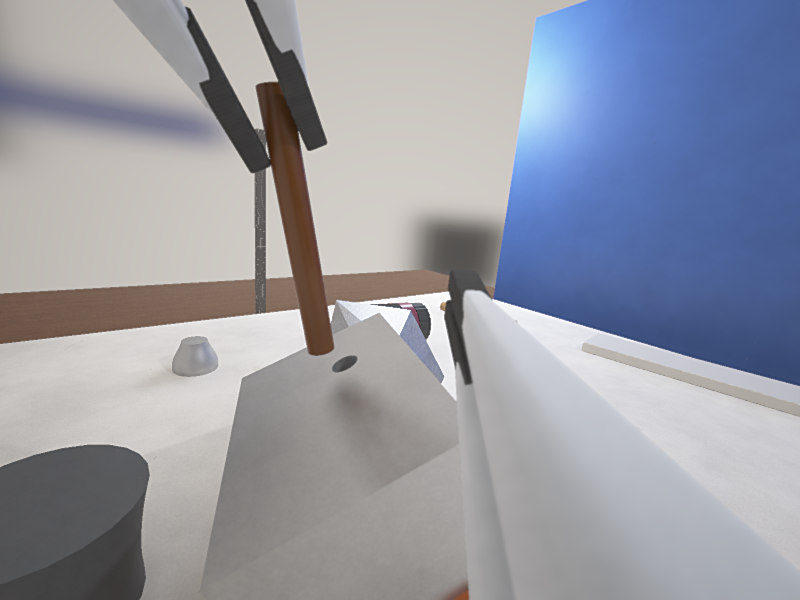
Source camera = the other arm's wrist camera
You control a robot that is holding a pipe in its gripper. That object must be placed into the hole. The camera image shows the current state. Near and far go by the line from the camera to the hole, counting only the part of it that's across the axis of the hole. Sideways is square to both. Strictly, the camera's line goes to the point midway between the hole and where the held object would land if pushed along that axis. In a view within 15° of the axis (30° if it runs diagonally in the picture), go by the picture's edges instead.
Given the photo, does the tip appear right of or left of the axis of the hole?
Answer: Left
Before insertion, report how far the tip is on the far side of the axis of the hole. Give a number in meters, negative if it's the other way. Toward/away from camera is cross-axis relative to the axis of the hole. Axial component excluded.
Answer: -0.001
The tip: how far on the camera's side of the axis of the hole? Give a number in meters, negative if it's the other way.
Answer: 0.001
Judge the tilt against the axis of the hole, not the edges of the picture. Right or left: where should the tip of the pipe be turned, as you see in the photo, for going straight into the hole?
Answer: right
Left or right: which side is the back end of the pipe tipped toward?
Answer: Right
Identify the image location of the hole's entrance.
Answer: (344, 363)
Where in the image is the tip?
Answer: (321, 349)
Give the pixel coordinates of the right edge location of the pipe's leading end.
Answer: (334, 345)
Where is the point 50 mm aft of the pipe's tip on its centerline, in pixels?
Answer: (292, 194)
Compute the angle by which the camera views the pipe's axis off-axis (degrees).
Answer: 64 deg
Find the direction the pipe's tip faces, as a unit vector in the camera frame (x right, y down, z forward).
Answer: [0.09, 0.93, 0.35]
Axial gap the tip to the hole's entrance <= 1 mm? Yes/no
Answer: No
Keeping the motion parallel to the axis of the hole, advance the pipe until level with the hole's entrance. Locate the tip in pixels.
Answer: (332, 371)
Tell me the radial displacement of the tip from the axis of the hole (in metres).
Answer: 0.005 m
